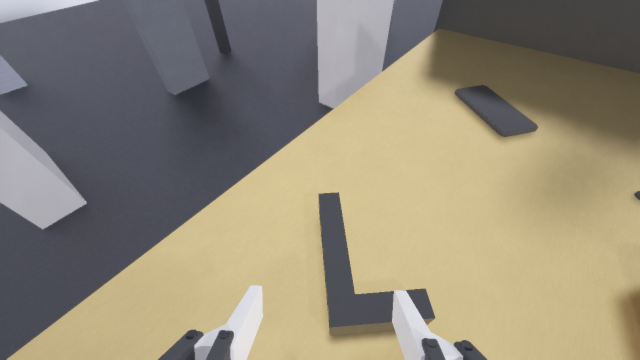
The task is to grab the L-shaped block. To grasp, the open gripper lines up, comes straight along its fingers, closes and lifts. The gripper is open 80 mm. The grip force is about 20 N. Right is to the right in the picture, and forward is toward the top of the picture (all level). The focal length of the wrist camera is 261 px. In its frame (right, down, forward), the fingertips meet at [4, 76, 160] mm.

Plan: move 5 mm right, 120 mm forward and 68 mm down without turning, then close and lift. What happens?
The fingers miss it, and close on air.

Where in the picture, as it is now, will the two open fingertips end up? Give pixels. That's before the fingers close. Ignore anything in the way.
[293, 206] and [365, 208]

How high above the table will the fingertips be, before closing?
41 mm

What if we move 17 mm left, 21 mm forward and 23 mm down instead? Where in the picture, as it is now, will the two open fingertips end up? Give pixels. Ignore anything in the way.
[249, 281] and [358, 284]

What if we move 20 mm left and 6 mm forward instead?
[231, 292] and [358, 297]

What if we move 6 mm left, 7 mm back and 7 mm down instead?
[254, 317] and [383, 322]

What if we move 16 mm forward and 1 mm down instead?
[266, 275] and [388, 279]

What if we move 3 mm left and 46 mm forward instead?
[267, 234] and [377, 237]

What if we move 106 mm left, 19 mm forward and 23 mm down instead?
[129, 284] and [236, 288]

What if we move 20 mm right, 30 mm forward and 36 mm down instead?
[301, 275] and [403, 278]

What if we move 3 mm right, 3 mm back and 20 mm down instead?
[271, 316] and [391, 320]
